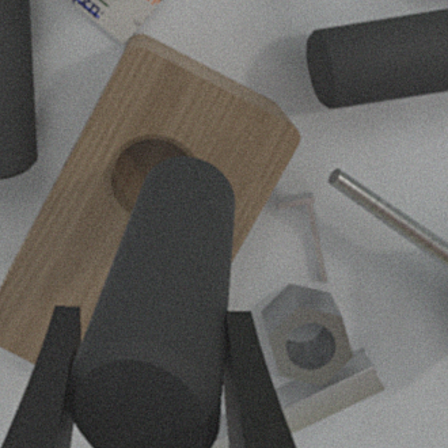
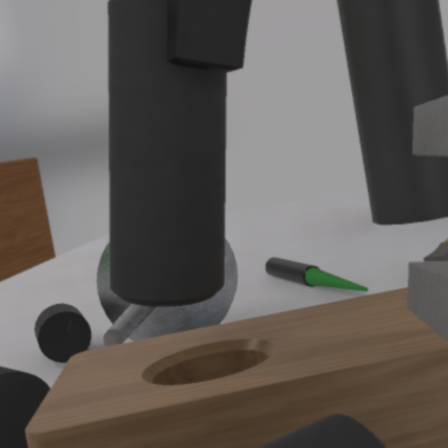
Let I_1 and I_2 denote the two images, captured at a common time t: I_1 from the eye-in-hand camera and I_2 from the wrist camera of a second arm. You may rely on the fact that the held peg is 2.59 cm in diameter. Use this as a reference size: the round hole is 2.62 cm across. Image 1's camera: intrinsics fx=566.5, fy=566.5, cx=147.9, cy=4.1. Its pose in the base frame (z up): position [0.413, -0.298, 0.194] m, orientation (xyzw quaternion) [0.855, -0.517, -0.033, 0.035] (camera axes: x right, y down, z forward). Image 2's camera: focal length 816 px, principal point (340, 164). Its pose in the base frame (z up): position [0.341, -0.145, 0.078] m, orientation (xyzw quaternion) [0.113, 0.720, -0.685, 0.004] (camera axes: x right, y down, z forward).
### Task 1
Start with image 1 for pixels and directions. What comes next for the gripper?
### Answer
Tilt the held peg's tail end 10° to the right and 6° toward the viewer, pivoting on its leading end. Shift the held peg 9.9 mm to the left and 2.3 mm away from the viewer. Then guide it straight in.
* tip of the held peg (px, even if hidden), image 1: (188, 196)
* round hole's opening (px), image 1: (153, 183)
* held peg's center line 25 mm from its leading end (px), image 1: (175, 253)
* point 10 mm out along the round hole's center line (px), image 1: (153, 197)
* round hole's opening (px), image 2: (209, 360)
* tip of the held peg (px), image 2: (167, 292)
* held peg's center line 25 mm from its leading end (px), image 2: (168, 185)
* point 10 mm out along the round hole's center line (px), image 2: (201, 317)
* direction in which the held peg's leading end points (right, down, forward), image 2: [-0.03, 0.99, 0.13]
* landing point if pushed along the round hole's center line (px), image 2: (179, 357)
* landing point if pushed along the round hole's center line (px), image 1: (185, 174)
